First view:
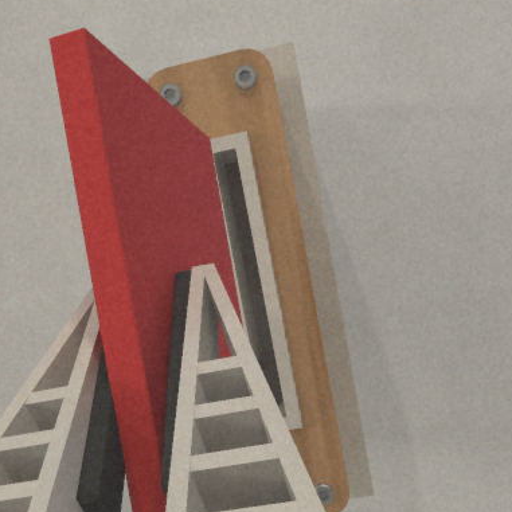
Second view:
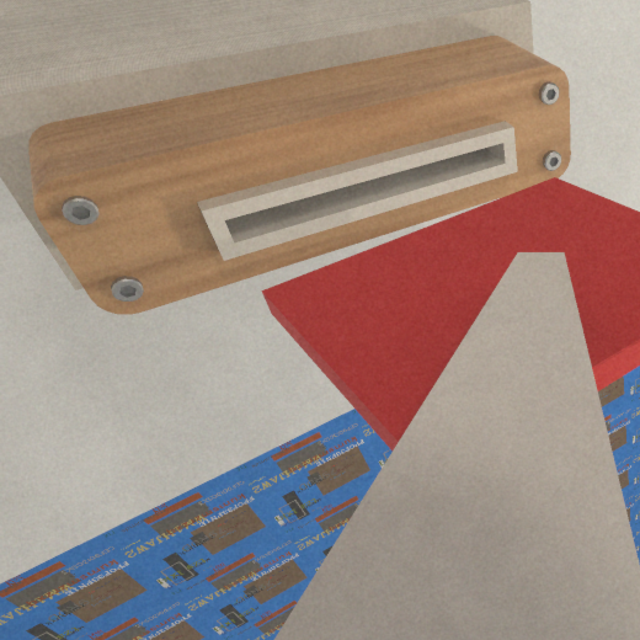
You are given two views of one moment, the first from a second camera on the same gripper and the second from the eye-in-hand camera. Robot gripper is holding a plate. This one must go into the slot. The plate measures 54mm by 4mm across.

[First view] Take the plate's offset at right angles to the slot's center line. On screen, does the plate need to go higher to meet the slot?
Yes
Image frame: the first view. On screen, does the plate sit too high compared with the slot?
No
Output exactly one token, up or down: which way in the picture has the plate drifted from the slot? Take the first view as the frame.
down
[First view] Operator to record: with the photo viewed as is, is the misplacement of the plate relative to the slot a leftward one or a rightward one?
Leftward
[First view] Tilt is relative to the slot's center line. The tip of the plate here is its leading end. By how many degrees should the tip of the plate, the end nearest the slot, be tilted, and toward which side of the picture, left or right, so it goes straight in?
7.6° to the left
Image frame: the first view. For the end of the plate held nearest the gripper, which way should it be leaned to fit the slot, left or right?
right
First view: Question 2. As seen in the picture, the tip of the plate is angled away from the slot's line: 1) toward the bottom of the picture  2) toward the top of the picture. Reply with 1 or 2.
1
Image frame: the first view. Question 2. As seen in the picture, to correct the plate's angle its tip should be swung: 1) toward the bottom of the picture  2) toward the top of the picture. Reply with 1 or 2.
2
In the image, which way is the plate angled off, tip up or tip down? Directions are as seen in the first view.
Tip down
